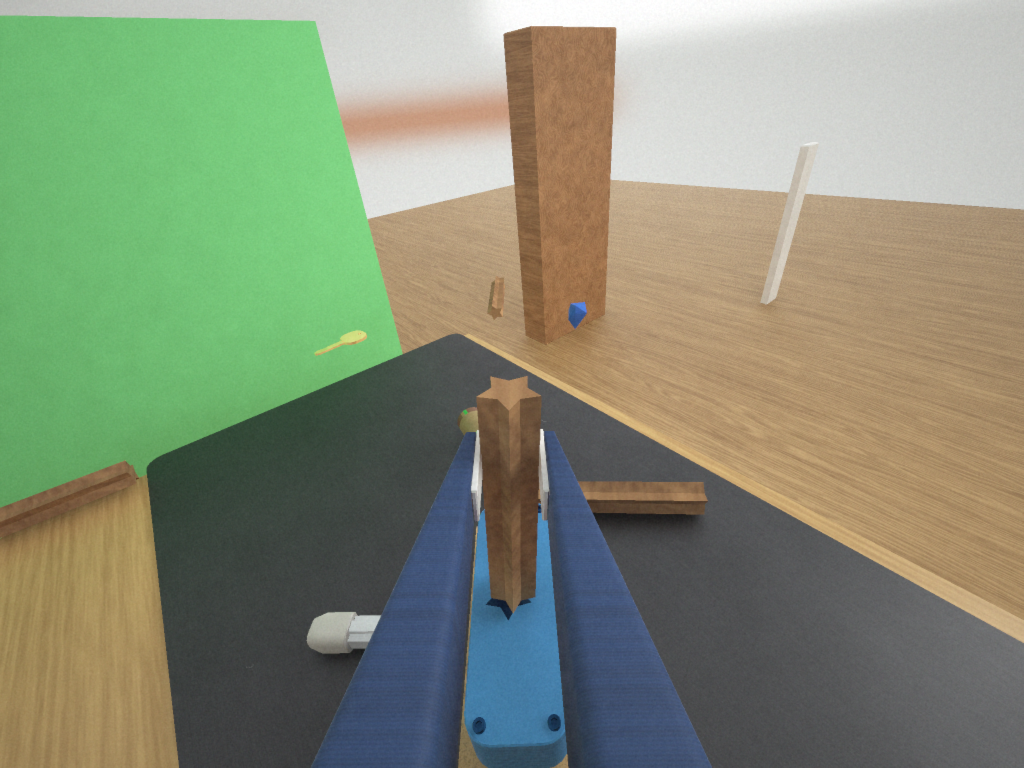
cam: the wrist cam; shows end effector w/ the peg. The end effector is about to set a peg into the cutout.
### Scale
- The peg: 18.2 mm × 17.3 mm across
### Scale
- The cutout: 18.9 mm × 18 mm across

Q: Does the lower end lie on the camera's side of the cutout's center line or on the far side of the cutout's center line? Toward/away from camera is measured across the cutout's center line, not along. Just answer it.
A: far side

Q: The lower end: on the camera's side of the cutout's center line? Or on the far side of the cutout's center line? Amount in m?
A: far side, 0.0010 m

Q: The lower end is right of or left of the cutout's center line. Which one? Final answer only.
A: right

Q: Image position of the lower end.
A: (513, 590)

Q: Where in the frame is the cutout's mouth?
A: (508, 596)

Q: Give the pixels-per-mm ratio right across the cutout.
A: 2.4

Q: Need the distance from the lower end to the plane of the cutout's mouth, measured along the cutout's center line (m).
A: 0.0017 m

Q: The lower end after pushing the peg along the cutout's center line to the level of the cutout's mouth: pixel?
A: (513, 592)

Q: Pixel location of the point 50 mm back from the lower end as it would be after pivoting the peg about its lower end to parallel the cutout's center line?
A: (501, 510)
